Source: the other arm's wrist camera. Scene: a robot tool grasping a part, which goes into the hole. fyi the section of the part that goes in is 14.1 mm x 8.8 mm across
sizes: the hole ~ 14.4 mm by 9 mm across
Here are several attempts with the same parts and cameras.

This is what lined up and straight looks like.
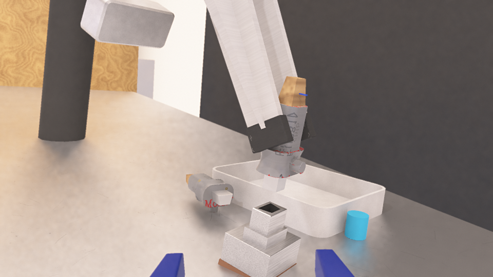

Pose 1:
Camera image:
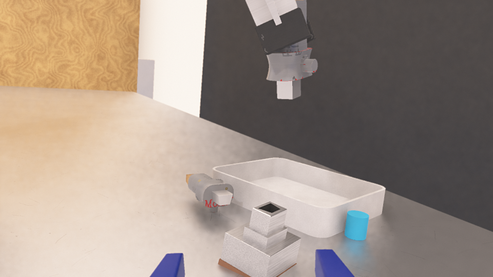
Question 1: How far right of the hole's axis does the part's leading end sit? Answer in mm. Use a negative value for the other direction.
-1.3
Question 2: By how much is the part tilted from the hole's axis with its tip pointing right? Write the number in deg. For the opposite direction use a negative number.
12.0
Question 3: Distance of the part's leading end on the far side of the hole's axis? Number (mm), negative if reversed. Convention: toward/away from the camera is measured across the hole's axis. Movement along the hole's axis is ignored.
0.8
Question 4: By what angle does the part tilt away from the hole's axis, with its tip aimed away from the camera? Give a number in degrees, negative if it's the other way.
6.0
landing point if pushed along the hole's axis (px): (268, 207)
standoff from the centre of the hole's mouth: 69.9 mm

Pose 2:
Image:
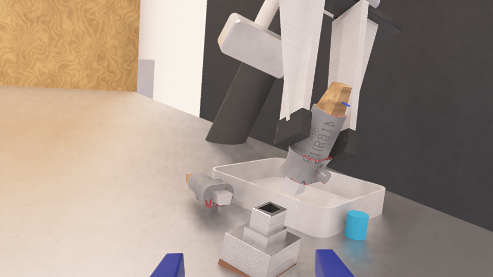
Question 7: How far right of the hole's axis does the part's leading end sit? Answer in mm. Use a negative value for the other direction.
11.2
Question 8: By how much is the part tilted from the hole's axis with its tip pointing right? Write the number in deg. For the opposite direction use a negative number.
-11.8
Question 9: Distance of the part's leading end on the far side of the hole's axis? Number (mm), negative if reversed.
-5.4
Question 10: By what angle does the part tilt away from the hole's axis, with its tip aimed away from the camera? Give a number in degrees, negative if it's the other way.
5.6
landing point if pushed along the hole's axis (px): (287, 215)
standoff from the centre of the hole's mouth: 16.4 mm

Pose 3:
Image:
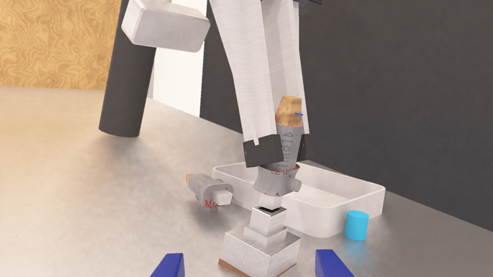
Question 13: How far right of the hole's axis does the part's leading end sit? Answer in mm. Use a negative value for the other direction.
-0.1
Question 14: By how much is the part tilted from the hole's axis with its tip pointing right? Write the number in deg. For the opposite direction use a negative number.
0.0
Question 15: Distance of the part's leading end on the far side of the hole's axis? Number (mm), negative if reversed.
0.0
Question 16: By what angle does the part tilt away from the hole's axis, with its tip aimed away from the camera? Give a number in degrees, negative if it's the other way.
0.0
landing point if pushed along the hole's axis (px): (270, 208)
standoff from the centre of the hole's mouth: 1.7 mm
